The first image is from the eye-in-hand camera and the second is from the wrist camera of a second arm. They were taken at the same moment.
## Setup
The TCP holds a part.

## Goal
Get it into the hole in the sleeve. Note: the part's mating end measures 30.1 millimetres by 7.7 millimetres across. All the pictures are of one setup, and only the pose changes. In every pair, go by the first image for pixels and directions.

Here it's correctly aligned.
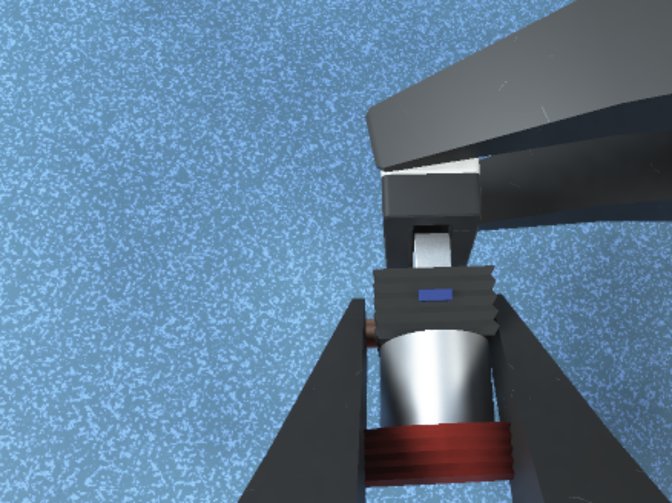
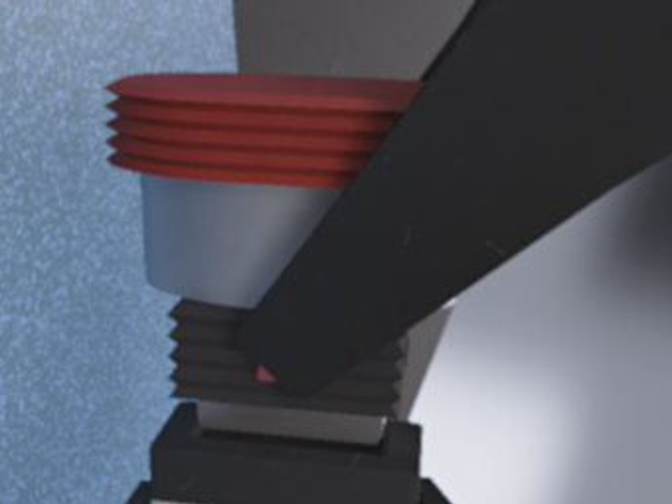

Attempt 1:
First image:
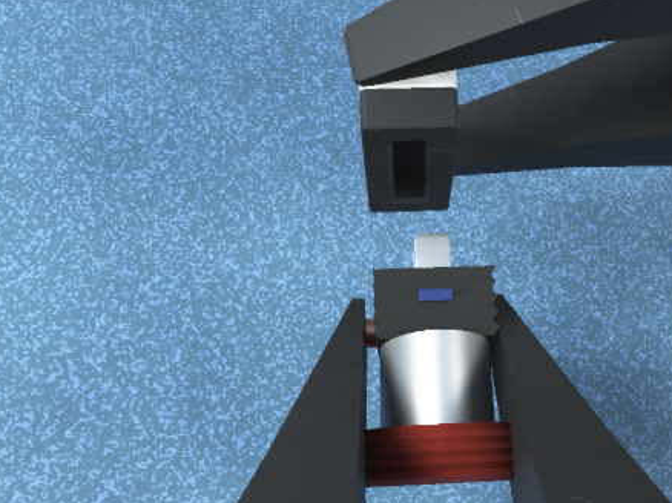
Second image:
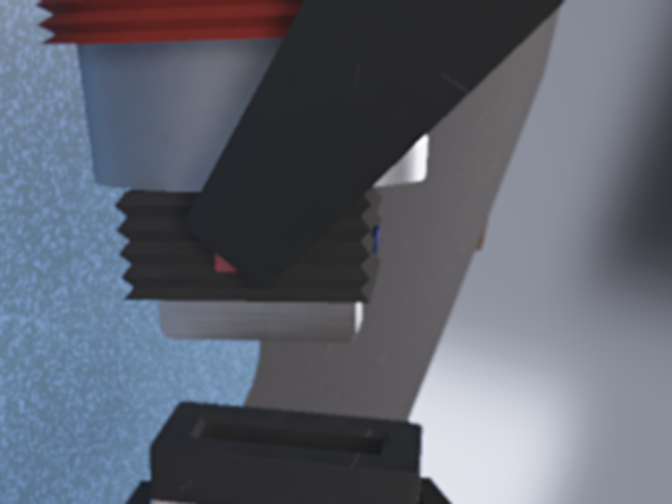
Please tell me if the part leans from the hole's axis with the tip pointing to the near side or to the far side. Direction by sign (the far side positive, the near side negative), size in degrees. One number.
-4

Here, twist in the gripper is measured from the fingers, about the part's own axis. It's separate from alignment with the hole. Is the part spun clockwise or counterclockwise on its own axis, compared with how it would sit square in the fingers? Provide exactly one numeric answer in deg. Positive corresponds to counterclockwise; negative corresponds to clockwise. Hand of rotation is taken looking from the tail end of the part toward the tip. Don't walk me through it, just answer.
0

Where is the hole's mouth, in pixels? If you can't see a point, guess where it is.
(409, 174)

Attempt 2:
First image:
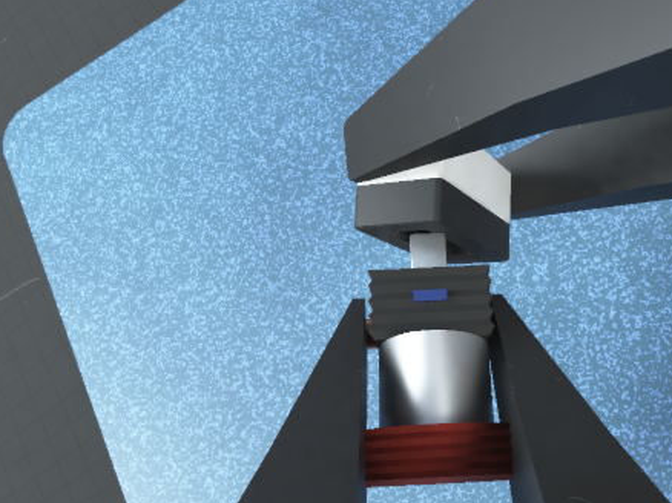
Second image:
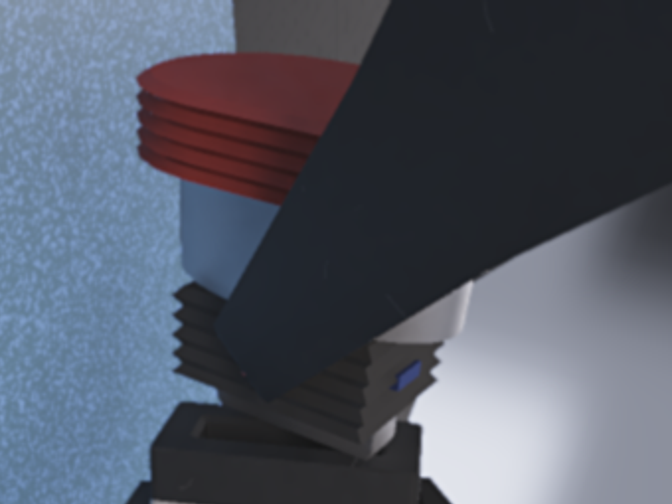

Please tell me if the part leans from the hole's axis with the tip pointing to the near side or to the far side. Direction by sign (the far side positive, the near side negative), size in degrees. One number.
5

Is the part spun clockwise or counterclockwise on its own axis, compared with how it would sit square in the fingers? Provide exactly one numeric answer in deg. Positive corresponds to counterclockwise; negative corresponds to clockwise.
4

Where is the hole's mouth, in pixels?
(437, 246)

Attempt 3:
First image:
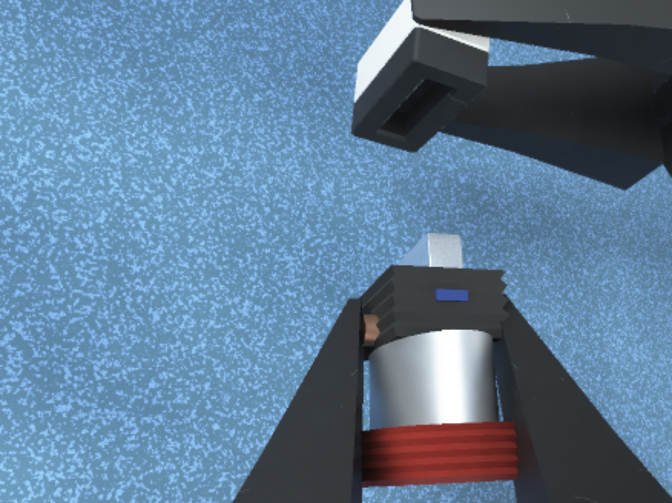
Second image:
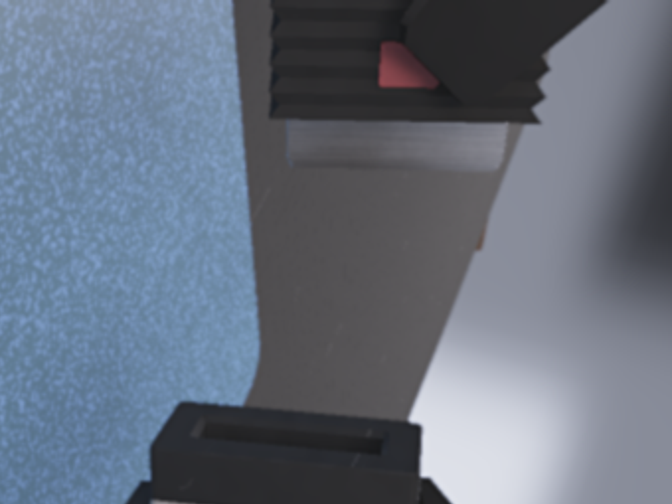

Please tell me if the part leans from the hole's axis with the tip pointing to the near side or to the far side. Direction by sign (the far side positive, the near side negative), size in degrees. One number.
-3

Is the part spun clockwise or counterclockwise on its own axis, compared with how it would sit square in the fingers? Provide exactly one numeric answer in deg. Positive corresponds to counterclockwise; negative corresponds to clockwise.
-16

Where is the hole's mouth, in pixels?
(414, 112)
